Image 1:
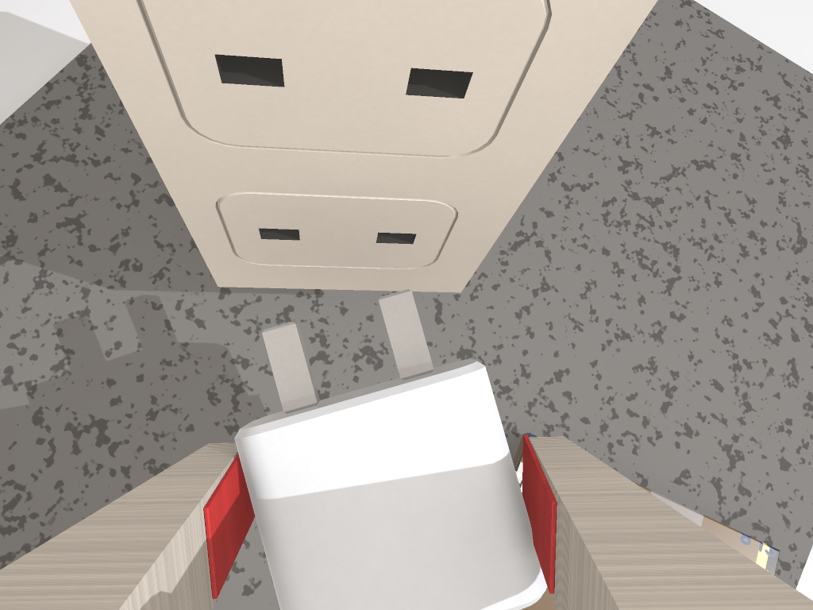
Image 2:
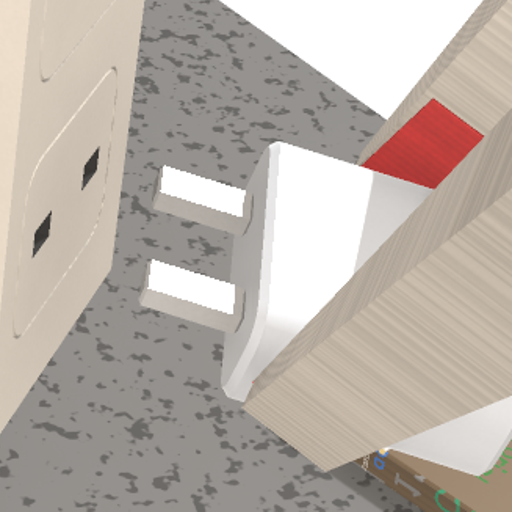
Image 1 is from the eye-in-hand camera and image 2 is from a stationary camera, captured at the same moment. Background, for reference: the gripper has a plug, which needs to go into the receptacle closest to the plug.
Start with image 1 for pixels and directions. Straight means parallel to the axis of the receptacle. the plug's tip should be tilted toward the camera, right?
no
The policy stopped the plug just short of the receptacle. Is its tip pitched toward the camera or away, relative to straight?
Its tip is pitched toward the camera.
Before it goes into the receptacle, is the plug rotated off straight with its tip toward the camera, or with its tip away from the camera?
It's rotated with its tip toward the camera.
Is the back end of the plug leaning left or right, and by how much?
Right, 16.4°
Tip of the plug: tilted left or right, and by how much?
Left by 16.4°
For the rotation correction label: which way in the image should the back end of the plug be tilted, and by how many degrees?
Left, 16.4°
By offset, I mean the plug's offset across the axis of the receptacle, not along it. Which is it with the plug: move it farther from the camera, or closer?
Move it closer to the camera, 1.4 mm.
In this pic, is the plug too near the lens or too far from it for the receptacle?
Too far
